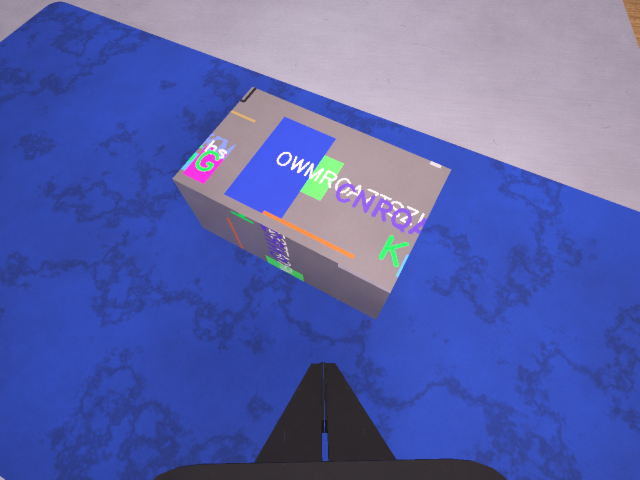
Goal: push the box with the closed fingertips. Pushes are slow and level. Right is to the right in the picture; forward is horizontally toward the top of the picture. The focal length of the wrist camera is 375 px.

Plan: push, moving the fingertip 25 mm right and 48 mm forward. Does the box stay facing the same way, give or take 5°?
No

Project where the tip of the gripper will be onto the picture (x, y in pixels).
[379, 256]

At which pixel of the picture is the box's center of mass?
[313, 201]

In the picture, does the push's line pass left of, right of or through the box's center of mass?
Right of it
